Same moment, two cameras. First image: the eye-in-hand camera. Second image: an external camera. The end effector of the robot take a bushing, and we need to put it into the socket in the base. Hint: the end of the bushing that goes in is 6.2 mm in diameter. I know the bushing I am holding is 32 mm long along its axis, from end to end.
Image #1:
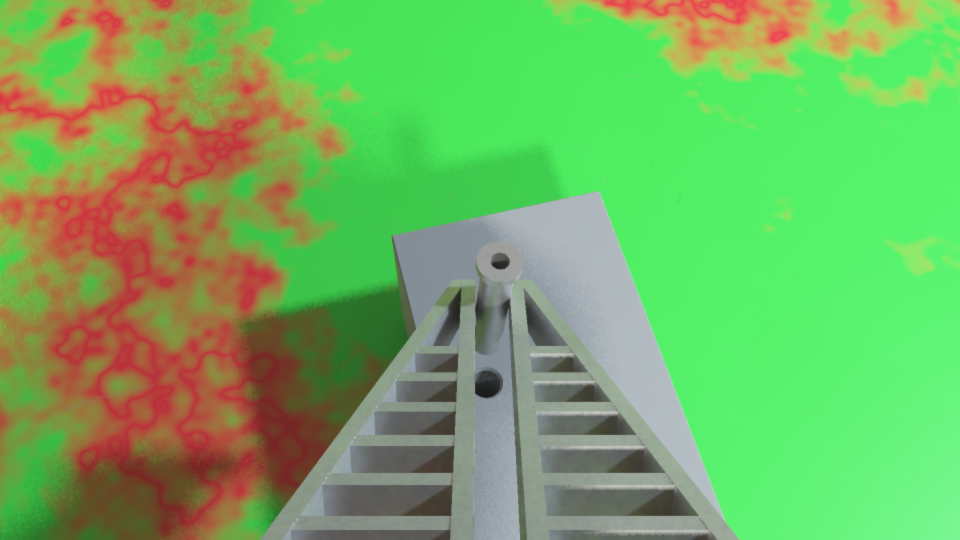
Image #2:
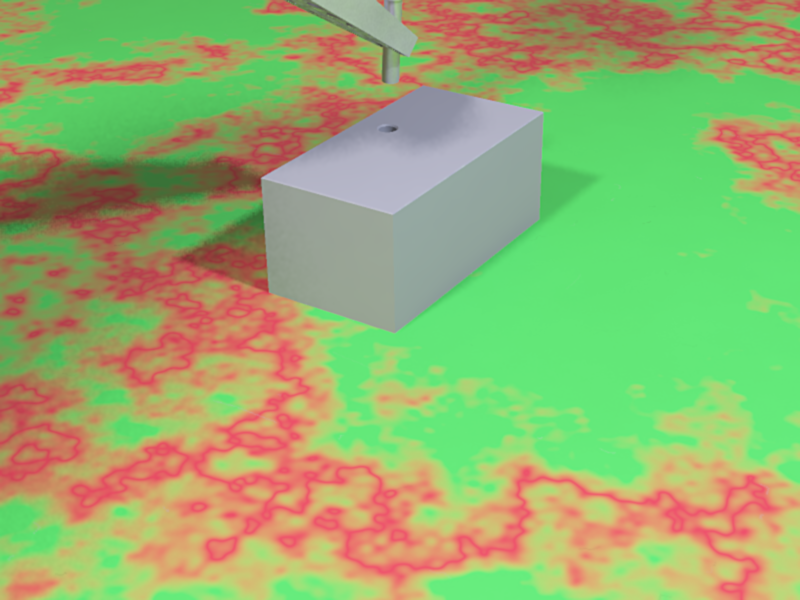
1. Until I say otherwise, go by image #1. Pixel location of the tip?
(486, 341)
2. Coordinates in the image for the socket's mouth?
(485, 383)
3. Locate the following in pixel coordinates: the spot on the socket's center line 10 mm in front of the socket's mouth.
(486, 363)
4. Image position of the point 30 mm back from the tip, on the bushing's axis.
(498, 267)
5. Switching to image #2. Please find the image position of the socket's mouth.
(387, 128)
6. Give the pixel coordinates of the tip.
(390, 80)
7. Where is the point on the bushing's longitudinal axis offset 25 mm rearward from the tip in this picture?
(392, 11)
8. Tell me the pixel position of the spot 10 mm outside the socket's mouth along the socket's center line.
(387, 101)
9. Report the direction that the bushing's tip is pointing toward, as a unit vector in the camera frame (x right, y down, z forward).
[-0.04, 0.84, 0.54]
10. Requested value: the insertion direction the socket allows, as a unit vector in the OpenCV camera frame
[0.01, 0.87, 0.50]
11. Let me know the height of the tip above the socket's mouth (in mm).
17.4 mm
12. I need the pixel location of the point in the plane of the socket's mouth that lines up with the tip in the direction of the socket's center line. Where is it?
(391, 126)
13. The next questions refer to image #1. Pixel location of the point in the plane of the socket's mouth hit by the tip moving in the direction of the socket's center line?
(485, 375)
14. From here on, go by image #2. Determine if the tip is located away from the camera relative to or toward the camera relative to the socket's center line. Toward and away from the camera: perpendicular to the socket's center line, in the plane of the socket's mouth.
Away
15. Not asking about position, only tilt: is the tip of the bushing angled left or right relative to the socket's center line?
Left
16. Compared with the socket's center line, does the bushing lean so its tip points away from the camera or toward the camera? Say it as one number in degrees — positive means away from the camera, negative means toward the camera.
3
